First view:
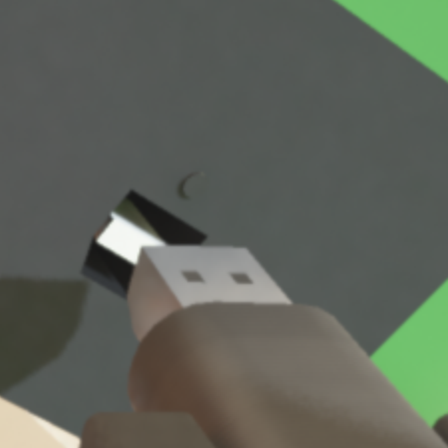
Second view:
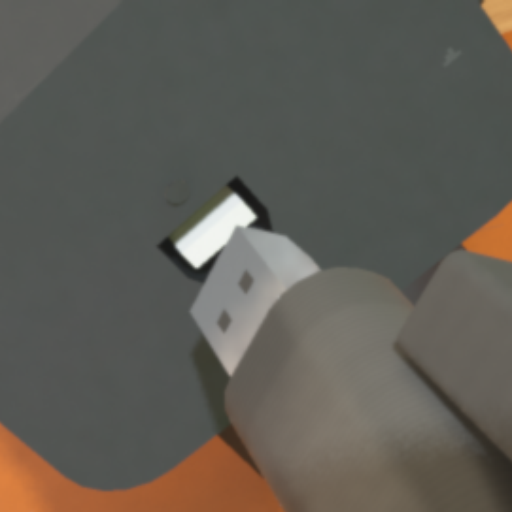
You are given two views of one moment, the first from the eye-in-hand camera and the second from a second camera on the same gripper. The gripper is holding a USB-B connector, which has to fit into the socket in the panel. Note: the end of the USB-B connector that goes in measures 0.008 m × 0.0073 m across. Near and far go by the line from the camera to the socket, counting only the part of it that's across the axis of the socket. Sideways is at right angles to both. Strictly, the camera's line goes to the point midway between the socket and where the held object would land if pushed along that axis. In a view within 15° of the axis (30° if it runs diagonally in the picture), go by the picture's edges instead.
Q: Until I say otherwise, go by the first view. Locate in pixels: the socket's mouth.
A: [138, 251]
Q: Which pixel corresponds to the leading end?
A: [179, 288]
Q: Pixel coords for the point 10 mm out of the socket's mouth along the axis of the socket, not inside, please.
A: [179, 307]
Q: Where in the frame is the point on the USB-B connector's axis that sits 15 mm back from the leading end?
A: [247, 386]
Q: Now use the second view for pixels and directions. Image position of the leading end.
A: [251, 276]
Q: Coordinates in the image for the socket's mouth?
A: [222, 239]
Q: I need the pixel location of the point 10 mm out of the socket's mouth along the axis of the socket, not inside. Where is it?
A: [266, 289]
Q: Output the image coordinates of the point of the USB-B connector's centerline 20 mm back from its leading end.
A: [353, 414]
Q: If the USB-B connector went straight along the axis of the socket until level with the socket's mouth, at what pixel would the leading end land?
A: [214, 234]
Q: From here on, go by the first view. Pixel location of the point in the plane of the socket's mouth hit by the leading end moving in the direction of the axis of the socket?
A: [143, 241]
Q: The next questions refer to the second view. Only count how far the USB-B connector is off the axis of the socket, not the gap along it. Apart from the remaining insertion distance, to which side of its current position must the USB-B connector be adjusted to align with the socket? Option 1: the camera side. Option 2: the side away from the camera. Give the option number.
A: 2
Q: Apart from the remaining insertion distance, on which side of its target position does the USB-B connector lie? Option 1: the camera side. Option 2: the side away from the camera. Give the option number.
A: 1
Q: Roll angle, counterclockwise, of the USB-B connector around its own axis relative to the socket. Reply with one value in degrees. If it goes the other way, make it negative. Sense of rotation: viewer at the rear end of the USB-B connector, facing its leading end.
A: +28
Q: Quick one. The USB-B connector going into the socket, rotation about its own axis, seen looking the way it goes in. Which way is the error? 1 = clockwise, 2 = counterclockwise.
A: 2
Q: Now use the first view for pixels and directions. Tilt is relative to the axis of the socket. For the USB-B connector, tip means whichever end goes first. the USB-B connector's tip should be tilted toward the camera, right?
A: yes
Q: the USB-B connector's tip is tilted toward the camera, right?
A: no
